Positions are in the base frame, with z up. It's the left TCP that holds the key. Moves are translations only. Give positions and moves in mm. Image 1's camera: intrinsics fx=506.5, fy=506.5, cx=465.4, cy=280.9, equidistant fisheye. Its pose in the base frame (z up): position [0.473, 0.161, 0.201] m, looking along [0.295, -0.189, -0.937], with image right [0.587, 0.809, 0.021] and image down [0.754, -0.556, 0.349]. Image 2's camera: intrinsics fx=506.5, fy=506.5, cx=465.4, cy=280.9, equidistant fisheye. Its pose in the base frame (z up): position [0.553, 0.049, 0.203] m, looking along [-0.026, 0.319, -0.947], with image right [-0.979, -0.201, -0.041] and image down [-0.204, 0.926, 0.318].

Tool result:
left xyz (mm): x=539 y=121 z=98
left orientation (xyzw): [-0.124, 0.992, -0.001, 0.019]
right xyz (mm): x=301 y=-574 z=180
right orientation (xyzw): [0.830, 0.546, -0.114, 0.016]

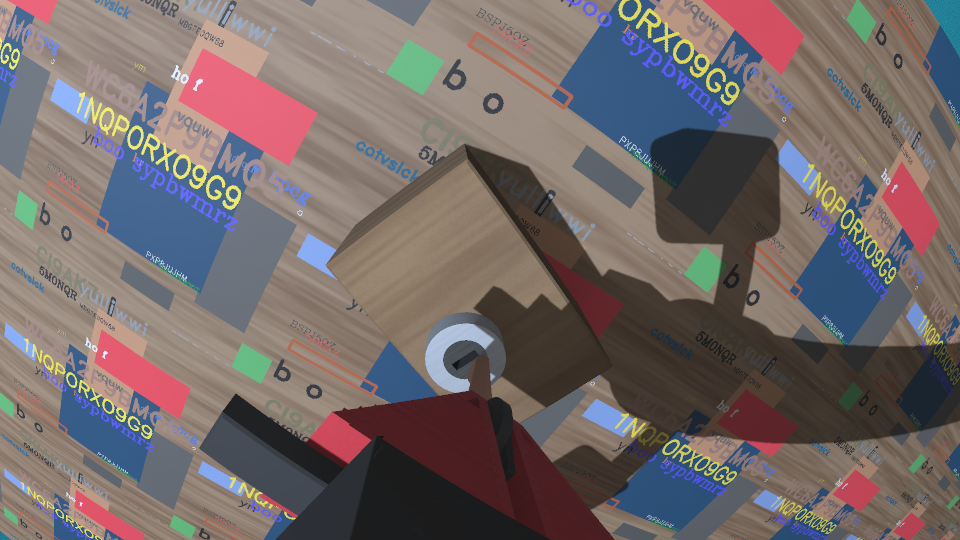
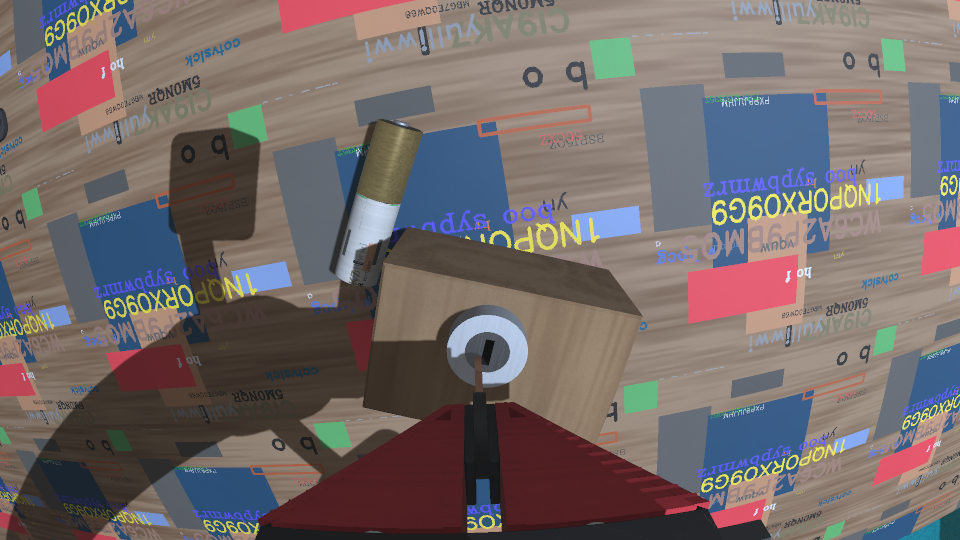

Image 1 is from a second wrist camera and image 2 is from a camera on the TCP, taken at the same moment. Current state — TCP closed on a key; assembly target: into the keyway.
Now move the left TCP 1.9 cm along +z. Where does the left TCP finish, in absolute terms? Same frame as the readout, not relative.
x=539 y=121 z=117
